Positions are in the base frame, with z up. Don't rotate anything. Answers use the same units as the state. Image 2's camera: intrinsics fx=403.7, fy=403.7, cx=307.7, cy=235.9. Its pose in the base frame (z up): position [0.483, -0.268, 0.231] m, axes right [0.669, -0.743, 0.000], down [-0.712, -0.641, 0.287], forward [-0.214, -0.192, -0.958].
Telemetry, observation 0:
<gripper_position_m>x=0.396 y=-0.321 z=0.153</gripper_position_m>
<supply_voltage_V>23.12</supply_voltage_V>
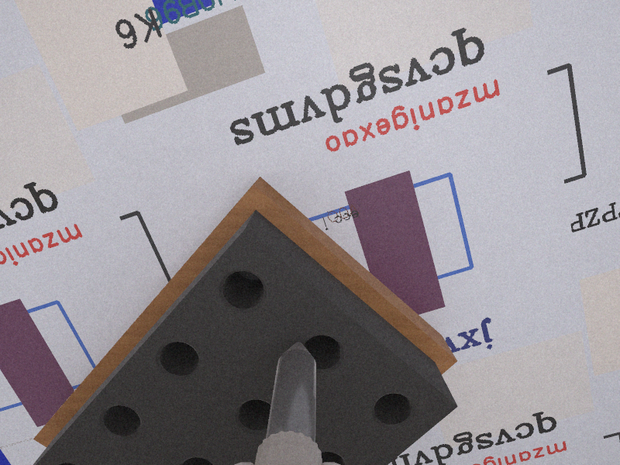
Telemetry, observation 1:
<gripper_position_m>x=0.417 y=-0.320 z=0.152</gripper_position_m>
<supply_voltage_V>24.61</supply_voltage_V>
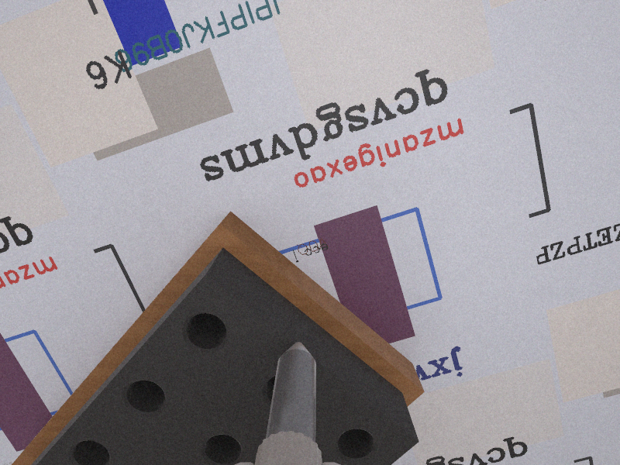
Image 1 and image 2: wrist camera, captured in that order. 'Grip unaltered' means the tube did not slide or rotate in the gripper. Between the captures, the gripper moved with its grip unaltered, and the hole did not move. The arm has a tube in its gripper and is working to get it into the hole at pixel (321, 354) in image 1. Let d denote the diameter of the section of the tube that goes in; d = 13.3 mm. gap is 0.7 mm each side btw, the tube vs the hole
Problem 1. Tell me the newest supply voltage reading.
24.61 V
